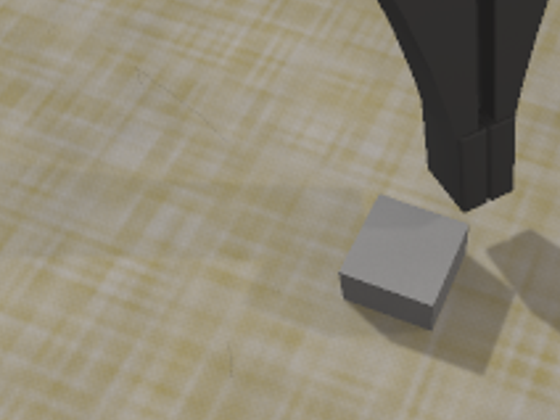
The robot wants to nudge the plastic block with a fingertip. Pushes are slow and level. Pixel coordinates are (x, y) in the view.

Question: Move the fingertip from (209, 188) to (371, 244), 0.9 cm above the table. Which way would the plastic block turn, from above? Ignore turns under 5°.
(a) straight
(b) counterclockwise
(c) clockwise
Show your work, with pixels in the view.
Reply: In the view, it goes mostly right.
The center of mass is at (405, 262). Projected to the push's height, it's at (405, 256).
The push's line passes through the center of mass.
Pushing right, through the center of mass, slides it with almost no turn.
Answer: a
